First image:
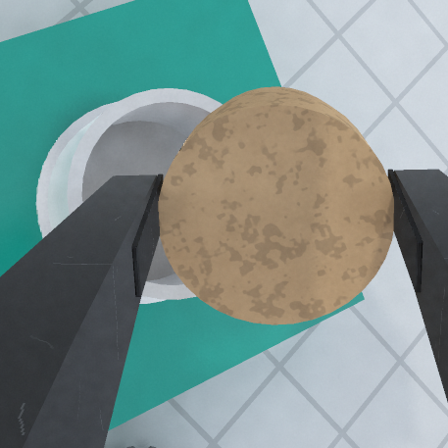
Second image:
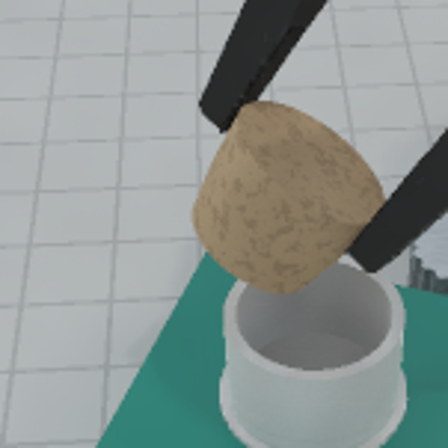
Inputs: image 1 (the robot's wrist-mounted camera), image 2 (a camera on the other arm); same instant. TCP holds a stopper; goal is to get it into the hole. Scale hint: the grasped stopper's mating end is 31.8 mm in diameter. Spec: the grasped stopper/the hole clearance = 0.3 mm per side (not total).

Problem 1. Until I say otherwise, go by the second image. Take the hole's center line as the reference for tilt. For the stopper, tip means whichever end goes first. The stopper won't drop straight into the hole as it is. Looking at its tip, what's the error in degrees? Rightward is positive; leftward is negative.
-33°
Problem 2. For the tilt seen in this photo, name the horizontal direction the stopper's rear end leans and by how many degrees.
Right, 33°
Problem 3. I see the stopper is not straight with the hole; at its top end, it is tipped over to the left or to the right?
It is tipped to the right.
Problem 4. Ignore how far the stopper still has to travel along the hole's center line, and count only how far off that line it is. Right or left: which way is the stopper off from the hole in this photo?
It's off to the left.
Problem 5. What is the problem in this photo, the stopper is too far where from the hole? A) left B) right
A
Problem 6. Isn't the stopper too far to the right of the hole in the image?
No
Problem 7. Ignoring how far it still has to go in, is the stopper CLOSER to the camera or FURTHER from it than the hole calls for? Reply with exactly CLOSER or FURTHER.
FURTHER
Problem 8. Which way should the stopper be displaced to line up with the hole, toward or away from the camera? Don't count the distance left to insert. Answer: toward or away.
toward
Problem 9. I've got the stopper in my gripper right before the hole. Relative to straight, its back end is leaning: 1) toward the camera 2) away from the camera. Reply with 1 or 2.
2
